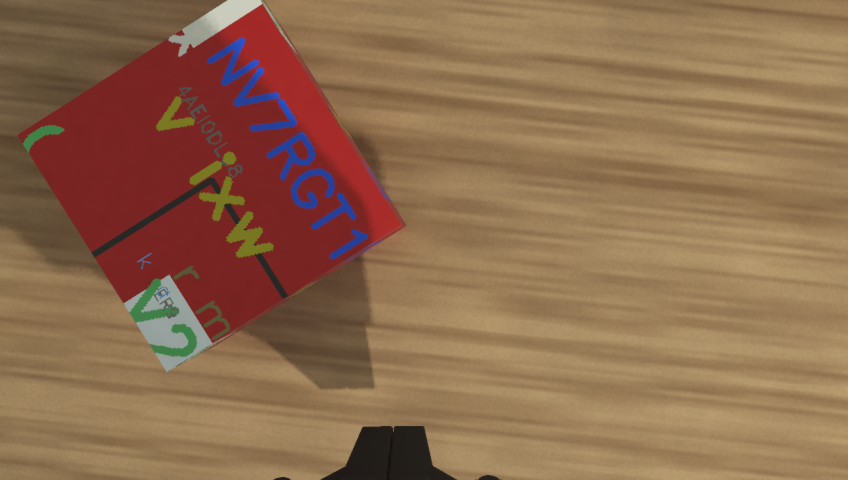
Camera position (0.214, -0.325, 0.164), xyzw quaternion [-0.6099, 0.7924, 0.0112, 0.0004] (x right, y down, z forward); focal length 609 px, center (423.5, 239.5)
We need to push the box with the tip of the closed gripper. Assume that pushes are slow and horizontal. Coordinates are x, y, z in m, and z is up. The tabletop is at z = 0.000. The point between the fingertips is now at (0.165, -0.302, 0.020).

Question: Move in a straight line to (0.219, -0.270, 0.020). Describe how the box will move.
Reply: It slides, and turns clockwise by about 30° (seen from above).
